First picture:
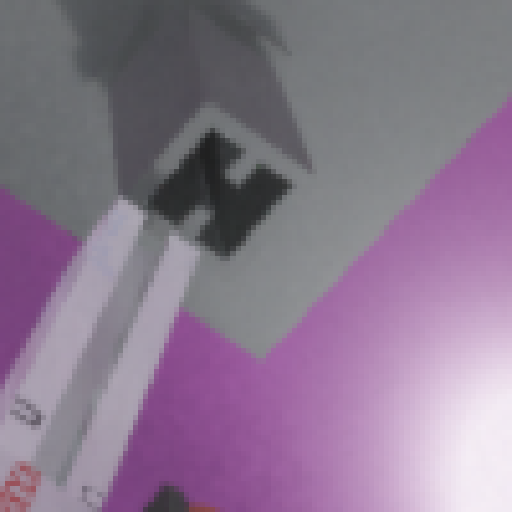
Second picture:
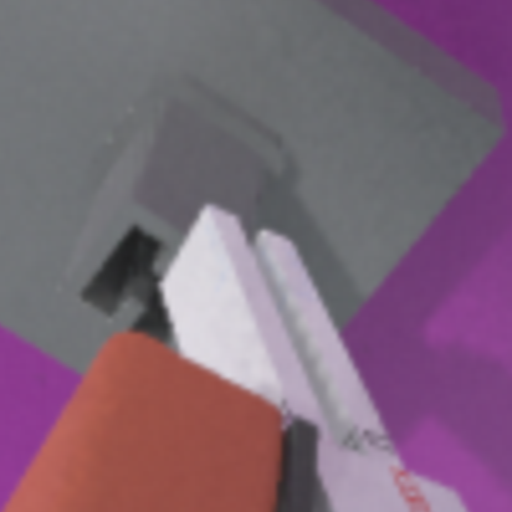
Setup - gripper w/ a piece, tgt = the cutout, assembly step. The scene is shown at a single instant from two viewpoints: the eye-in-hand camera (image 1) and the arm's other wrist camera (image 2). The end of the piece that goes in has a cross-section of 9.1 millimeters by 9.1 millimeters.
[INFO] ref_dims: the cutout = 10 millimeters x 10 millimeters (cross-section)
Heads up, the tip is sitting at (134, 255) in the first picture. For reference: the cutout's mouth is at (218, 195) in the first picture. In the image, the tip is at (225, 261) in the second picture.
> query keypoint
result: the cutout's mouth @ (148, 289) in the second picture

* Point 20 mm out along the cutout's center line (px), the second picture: (116, 394)
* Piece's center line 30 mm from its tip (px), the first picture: (55, 426)
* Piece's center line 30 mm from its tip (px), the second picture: (291, 426)

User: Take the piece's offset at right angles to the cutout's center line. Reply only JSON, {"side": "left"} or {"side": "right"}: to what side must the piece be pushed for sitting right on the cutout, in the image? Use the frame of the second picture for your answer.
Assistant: {"side": "left"}

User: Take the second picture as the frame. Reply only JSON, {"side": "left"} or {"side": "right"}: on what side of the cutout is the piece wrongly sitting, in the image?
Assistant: {"side": "right"}

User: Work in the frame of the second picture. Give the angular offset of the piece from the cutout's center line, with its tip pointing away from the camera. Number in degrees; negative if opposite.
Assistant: 4.2

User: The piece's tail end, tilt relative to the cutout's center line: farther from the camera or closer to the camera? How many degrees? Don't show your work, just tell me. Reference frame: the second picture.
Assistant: Closer, 4.2°

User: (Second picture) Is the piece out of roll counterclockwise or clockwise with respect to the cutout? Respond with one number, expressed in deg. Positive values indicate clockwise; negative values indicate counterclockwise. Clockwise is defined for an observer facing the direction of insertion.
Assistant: -5.3

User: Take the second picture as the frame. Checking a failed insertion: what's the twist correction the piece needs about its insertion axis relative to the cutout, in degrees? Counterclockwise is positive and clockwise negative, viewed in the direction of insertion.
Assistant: -5.3°
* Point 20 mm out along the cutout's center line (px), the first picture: (243, 298)

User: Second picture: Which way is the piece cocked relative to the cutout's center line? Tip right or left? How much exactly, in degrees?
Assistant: Left, 14.6°

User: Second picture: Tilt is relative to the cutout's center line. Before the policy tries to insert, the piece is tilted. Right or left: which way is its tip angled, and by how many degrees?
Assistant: Left, 14.6 degrees
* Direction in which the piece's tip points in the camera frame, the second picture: [-0.22, -0.39, 0.89]
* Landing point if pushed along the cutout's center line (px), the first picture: (132, 239)
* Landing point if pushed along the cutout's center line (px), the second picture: (228, 245)
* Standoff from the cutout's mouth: 3.5 mm

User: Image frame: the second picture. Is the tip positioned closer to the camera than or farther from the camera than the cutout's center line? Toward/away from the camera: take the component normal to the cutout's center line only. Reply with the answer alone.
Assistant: Closer

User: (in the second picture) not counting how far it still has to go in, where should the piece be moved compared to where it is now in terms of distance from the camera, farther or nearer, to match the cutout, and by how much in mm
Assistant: farther, 6.7 mm

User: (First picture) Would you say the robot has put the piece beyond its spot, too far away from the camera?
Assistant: Yes

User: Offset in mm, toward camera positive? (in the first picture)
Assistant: -3.0 mm
